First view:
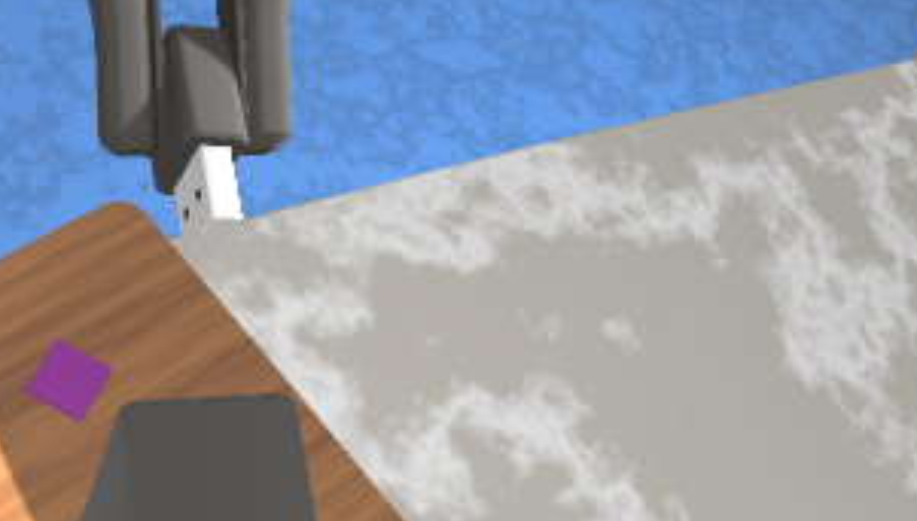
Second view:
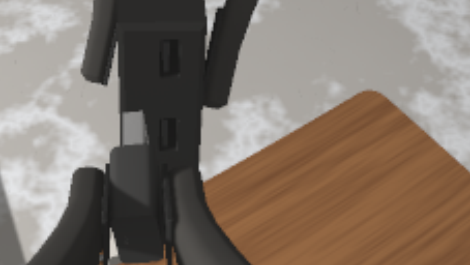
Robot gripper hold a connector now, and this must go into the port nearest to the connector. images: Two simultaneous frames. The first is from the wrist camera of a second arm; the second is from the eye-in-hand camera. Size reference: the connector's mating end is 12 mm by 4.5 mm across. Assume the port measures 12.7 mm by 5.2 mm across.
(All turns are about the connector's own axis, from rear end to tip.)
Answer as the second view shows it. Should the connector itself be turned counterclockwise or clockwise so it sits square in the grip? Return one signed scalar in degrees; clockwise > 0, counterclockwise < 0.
+8
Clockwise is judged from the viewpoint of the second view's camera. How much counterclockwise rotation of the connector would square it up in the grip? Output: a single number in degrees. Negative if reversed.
-8
